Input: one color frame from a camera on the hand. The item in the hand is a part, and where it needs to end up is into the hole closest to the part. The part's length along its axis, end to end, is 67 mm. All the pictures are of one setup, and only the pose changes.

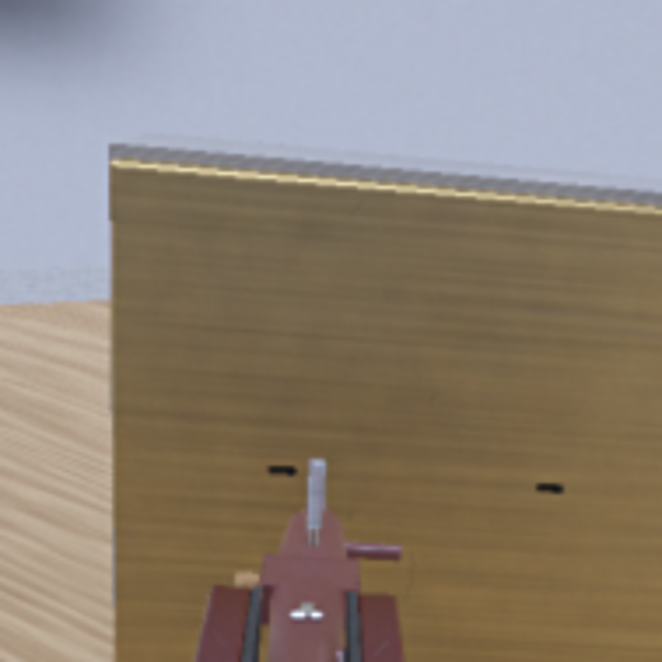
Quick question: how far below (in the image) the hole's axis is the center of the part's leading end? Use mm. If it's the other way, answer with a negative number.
1.6
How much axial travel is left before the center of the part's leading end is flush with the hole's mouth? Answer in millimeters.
Hard to tell from nearly end-on: roughly 3 to 23 mm. A side view would settle it.

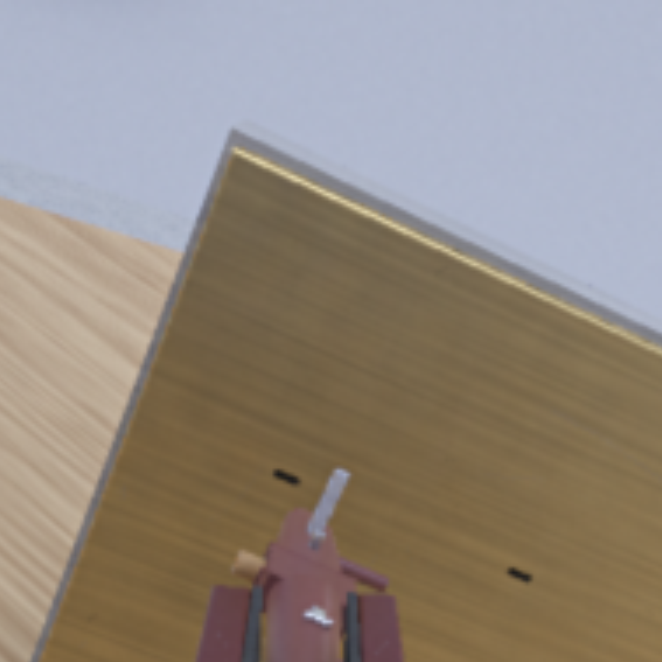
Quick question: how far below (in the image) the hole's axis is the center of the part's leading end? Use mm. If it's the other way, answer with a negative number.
-1.1
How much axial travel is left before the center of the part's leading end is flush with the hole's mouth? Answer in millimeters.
Hard to tell from nearly end-on: roughly 10 to 32 mm. A side view would settle it.

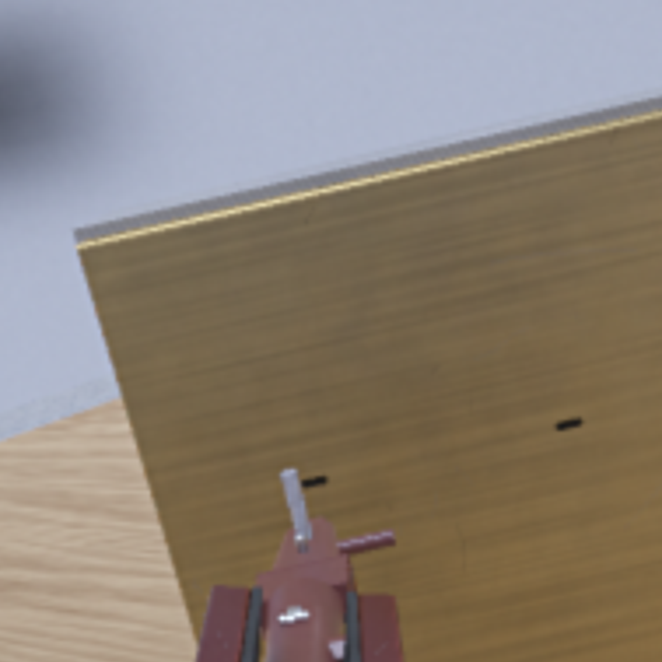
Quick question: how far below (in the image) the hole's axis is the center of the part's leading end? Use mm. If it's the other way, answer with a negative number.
-0.1
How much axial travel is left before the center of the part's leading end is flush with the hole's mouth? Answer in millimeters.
Hard to tell from nearly end-on: roughly 9 to 30 mm. A side view would settle it.

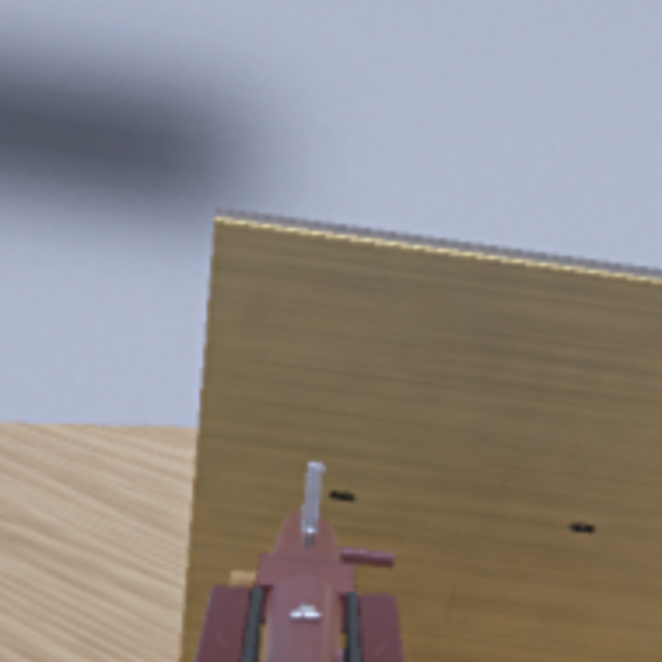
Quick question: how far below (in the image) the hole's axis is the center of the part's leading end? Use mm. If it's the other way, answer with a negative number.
-3.2
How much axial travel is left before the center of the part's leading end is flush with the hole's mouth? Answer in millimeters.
Hard to tell from nearly end-on: roughly 23 to 46 mm. A side view would settle it.
